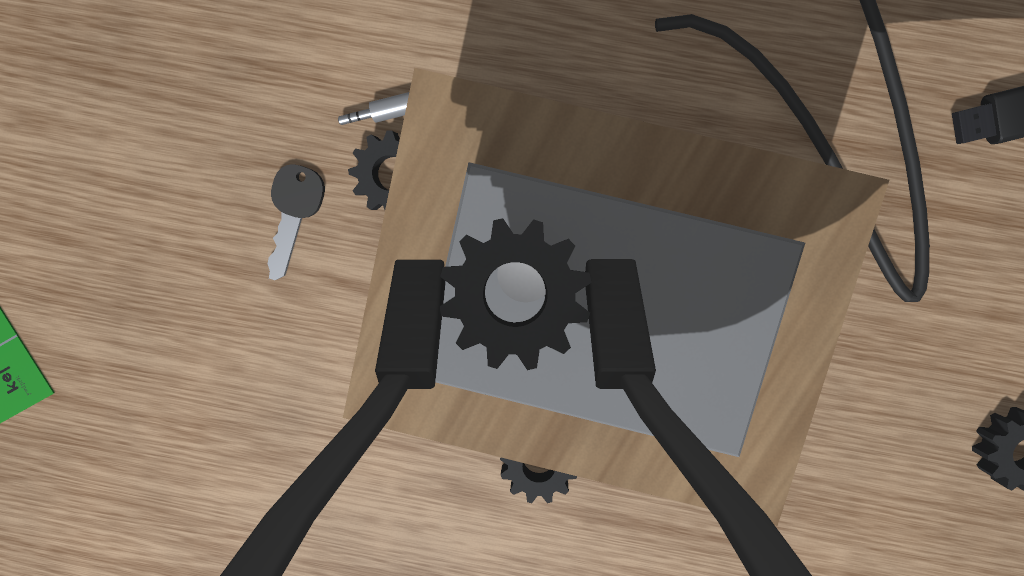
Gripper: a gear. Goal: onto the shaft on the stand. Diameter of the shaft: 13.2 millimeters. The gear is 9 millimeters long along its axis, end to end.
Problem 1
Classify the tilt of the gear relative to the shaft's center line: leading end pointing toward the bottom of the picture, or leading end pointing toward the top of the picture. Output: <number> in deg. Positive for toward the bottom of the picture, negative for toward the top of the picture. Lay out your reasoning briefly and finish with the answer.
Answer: Leading end at (515, 292)
10 mm back along its center line: (515, 294)
If it were straight, that would be at (512, 299)
The difference has a component of 4.2 px toward the top of the picture
At about 4.72 px/mm, that's 4.2 / 4.72 = 0.9 mm
Its back end leans asin(0.9 / 10) = 5° that way, so its leading end points toward the bottom of the picture
=> 5
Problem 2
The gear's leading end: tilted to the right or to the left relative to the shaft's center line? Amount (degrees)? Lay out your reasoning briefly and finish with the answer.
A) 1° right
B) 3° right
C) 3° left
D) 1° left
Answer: Leading end at (515, 292)
10 mm back along its center line: (515, 294)
If it were straight, that would be at (512, 299)
The difference has a component of 2.3 px to the right
At about 4.77 px/mm, that's 2.3 / 4.77 = 0.5 mm
Its back end leans asin(0.5 / 10) = 3° that way, so its leading end points to the left
=> C
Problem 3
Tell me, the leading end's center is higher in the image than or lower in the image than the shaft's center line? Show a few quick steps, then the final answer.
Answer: Leading end at (515, 292), shaft at (525, 274)
Gap along the axis ≈ 4.5 mm
Pushed straight on, it lands at (516, 289)
Its miss has a component of 15.2 px toward the bottom of the picture
Scale that way ≈ 4.27 px/mm
Offset = 15.2 / 4.27 = 3.6 mm
=> Lower
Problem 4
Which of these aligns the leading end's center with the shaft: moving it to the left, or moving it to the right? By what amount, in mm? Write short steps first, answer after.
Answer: Leading end at (515, 292), shaft at (525, 274)
Gap along the axis ≈ 4.5 mm
Pushed straight on, it lands at (516, 289)
Its miss has a component of 9.4 px to the left
Scale that way ≈ 4.3 px/mm
Offset = 9.4 / 4.3 = 2.2 mm
=> 2.2 mm right
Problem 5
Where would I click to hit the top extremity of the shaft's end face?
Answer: (525, 246)
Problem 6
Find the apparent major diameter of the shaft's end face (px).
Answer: 57
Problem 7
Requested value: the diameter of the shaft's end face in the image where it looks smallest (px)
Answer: 56
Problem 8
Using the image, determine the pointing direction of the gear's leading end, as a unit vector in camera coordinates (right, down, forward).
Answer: [0.01, -0.05, 1.00]
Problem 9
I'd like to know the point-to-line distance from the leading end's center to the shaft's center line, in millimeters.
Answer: 4.2
